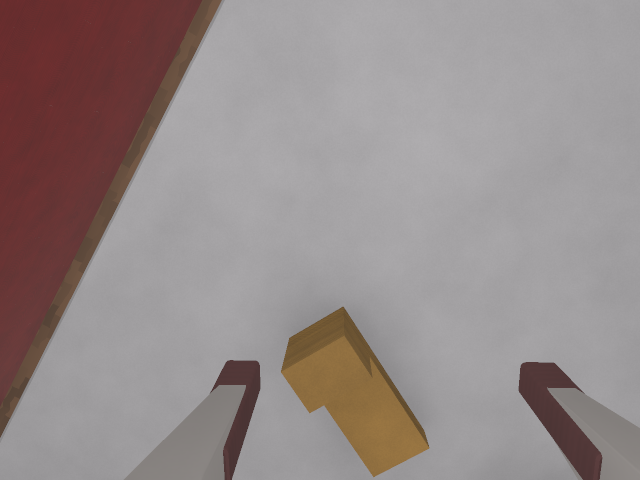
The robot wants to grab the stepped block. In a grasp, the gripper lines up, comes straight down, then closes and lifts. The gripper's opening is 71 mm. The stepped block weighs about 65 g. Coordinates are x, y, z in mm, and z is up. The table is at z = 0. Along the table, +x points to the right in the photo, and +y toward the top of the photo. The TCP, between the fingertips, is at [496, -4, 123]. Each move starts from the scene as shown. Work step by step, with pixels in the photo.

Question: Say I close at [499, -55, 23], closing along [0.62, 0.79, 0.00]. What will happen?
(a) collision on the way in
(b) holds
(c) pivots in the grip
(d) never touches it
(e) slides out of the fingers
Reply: Open fingertips: [326, 419] and [415, 320]
Their height above the table: 23 mm
Way in: clear.
The fingers overlap it by 13 mm from their tips.
They meet a corner or a slope.
That's too steep for friction to hold.
Answer: e

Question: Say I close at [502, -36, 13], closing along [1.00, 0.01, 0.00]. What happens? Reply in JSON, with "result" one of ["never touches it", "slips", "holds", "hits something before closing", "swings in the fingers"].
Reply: Open fingertips: [307, 328] and [443, 329]
Their height above the table: 13 mm
Way in: a finger hits the stepped block at [302, 360].
Answer: {"result": "hits something before closing"}
